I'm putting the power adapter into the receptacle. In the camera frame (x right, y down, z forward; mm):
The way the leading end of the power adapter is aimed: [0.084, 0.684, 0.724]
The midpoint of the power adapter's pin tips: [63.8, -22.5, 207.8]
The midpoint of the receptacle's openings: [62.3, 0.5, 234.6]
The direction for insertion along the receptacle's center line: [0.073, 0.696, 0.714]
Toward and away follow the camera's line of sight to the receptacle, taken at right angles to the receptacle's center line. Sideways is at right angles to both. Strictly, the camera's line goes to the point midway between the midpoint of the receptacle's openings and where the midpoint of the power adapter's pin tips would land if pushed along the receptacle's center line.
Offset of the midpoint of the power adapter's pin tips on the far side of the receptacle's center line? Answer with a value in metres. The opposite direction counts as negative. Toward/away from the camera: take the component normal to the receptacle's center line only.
-0.0010

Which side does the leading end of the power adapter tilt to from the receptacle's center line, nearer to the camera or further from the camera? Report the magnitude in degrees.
1° further

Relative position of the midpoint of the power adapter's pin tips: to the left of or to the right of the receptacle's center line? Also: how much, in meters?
0.0045 m right

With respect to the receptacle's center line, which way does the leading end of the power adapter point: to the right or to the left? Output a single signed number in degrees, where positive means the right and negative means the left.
0
